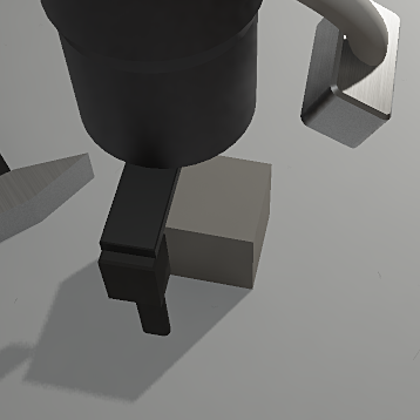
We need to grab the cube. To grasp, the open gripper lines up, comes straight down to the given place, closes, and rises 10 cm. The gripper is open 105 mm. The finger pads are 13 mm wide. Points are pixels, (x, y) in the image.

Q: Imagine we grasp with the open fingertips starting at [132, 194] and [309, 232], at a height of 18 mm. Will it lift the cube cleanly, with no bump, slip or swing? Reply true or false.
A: true
